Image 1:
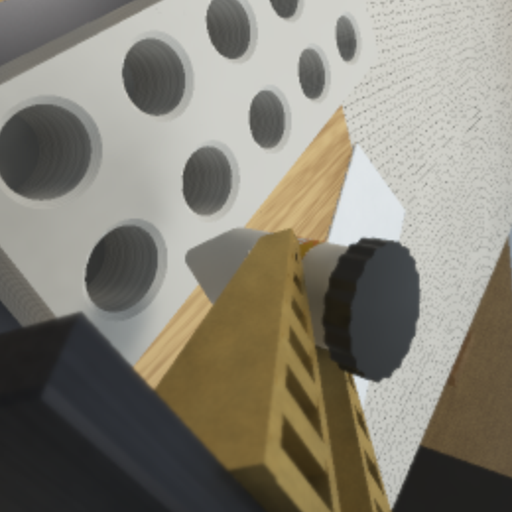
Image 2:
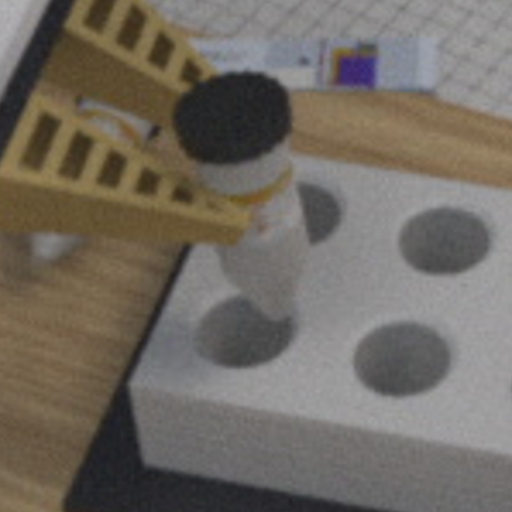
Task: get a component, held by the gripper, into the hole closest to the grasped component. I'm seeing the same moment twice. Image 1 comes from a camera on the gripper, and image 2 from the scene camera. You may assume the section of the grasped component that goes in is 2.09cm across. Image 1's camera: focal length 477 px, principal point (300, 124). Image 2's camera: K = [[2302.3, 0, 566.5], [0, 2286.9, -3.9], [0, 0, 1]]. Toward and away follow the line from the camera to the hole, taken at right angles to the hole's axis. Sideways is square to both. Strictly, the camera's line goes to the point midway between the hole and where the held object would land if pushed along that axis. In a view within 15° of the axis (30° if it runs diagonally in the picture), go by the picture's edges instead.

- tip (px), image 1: (192, 257)
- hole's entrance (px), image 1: (128, 268)
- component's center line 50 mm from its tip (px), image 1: (333, 294)
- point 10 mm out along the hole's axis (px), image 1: (152, 274)
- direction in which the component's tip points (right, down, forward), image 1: [-0.75, 0.02, 0.66]
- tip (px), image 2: (278, 313)
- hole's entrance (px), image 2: (244, 325)
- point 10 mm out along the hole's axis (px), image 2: (240, 298)
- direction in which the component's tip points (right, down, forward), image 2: [0.09, 0.80, 0.59]
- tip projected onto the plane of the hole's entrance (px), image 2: (282, 347)
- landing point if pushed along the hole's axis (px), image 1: (162, 251)
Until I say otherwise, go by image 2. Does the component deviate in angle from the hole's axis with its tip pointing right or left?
right
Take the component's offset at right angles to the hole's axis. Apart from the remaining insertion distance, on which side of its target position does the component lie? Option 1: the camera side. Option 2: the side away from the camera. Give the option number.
1
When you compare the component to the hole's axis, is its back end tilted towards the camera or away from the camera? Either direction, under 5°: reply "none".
away
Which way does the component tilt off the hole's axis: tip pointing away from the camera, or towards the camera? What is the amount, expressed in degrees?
towards, 6°
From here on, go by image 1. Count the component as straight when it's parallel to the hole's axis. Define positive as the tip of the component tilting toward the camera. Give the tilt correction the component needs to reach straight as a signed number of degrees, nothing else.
7
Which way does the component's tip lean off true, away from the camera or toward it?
Away
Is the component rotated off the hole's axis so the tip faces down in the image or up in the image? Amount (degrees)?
up, 3°
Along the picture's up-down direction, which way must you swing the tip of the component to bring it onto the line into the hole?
Downward
